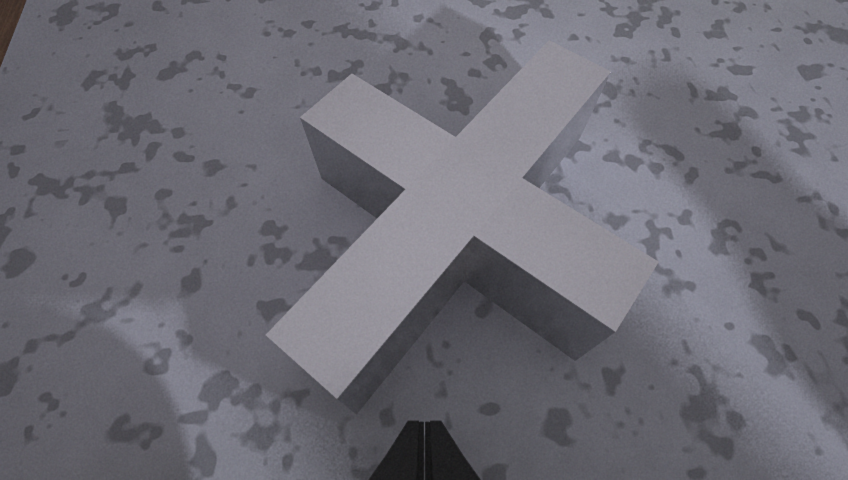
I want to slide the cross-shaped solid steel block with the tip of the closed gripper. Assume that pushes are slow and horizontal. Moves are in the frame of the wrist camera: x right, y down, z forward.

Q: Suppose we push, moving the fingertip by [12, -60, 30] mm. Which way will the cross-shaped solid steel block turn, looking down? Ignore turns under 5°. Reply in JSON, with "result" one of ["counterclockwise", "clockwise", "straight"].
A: {"result": "straight"}

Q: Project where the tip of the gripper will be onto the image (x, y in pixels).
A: [461, 220]

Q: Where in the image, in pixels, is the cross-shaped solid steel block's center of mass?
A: [460, 212]

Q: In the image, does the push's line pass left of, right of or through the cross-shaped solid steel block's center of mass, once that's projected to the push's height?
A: Through it
